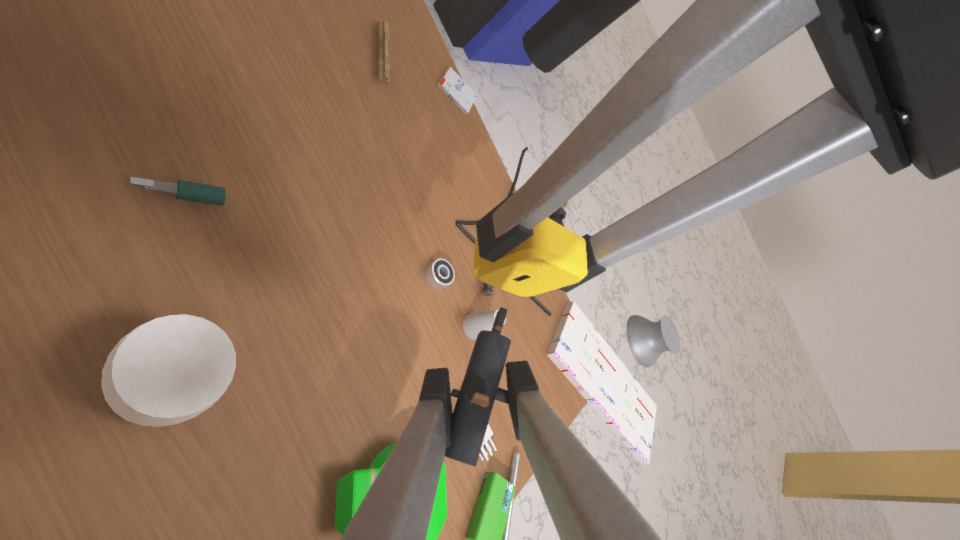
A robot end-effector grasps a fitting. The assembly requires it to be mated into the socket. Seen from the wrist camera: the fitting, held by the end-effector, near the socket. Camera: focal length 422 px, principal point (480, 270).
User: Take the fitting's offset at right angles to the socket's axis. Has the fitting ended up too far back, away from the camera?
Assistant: No
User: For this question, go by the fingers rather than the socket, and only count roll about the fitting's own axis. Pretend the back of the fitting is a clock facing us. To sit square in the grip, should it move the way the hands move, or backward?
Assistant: It should move backward, 12°.
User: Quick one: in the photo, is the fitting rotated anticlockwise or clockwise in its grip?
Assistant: It's rotated clockwise in its grip.
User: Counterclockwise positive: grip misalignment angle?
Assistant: -12°
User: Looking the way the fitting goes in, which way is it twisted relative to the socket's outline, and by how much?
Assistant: Counterclockwise, 31°
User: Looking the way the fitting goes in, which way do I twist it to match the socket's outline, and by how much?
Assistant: Clockwise, 31°
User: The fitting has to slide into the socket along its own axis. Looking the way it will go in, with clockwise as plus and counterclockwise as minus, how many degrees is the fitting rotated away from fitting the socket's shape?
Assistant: -31°
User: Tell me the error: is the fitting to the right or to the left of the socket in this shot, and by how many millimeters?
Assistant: To the left, 7 millimeters
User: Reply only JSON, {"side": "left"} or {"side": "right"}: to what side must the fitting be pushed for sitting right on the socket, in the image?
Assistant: {"side": "right"}
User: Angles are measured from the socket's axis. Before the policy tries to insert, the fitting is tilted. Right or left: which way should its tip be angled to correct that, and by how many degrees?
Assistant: Left, 14 degrees
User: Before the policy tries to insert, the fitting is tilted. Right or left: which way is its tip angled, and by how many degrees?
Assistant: Right, 14 degrees
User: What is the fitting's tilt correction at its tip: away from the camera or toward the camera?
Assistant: The tip needs 4° toward the camera.
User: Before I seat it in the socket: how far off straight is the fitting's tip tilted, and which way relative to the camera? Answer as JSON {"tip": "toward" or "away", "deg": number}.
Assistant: {"tip": "away", "deg": 4}
